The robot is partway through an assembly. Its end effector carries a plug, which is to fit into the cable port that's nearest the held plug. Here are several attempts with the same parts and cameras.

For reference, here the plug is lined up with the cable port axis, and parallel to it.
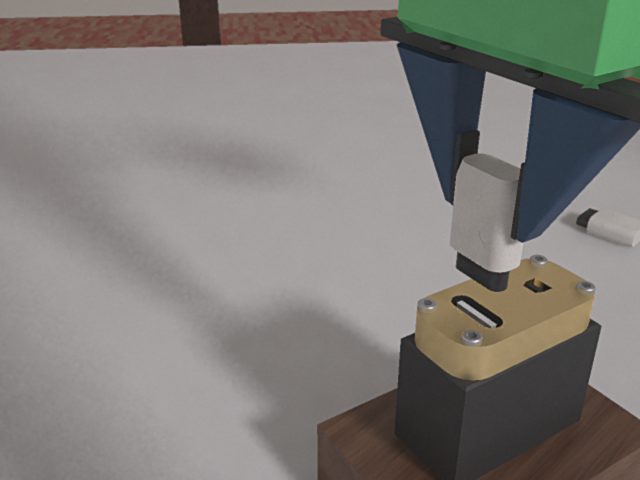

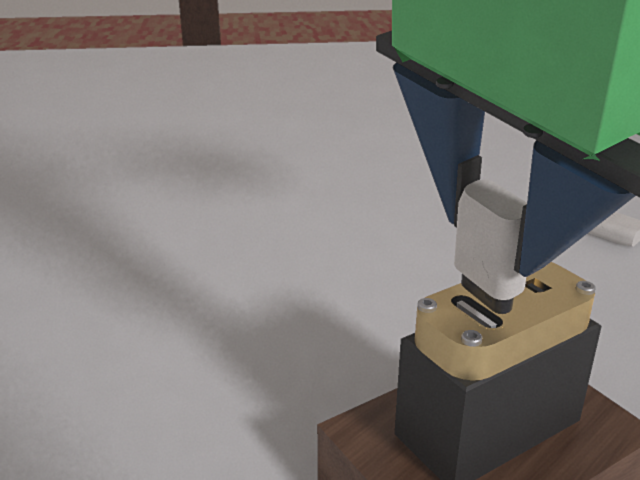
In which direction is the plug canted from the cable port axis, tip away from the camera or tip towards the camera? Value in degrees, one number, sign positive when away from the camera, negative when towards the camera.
11

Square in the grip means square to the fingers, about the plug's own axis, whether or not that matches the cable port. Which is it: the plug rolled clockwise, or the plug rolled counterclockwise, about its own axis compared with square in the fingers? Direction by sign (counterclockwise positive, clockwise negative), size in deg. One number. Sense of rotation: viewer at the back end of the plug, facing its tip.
0

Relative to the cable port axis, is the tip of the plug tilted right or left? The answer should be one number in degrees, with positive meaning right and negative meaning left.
1

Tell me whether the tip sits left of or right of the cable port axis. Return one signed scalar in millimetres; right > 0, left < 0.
2.5
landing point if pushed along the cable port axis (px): [483, 314]
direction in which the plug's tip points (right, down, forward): [0.06, 0.77, 0.63]
